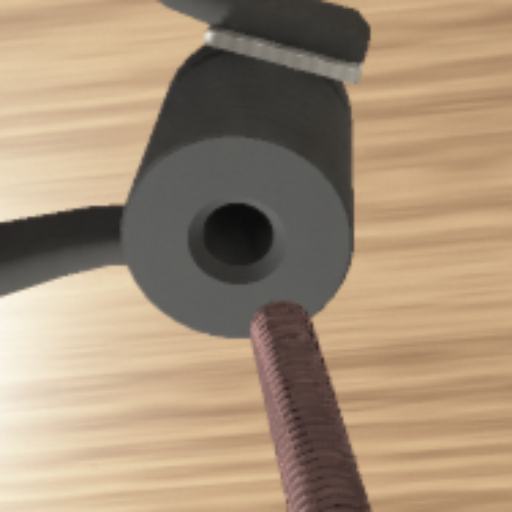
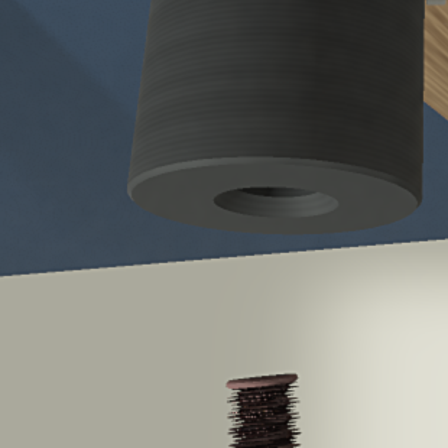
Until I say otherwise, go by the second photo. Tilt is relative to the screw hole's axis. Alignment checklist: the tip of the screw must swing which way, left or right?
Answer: right
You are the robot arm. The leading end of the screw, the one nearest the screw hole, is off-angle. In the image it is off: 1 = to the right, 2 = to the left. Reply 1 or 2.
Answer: 2
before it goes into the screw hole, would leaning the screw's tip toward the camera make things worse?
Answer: yes
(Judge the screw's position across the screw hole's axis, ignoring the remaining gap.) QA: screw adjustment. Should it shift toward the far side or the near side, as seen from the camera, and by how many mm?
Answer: Near side, 5.5 mm
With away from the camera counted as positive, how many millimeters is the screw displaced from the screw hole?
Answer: 5.5 mm
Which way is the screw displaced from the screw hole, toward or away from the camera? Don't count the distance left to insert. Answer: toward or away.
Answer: away
